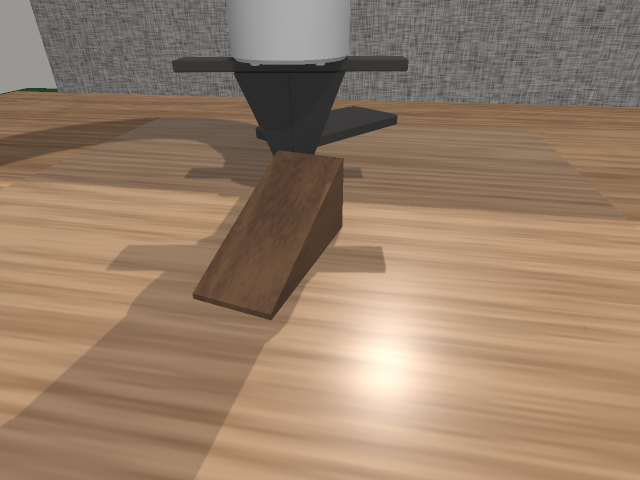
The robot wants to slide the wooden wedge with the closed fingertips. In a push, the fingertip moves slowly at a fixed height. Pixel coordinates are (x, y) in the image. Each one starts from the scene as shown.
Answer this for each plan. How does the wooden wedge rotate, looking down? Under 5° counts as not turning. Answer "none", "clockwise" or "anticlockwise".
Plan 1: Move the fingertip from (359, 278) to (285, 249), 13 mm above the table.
clockwise
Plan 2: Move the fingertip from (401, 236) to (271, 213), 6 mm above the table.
anticlockwise
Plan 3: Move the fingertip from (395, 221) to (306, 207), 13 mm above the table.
anticlockwise
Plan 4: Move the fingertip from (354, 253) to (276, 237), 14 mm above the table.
clockwise
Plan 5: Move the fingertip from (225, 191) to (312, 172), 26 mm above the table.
clockwise
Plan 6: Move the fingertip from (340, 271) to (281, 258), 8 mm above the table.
clockwise
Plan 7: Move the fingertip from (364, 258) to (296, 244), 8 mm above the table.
clockwise
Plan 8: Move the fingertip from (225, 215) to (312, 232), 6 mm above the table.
clockwise
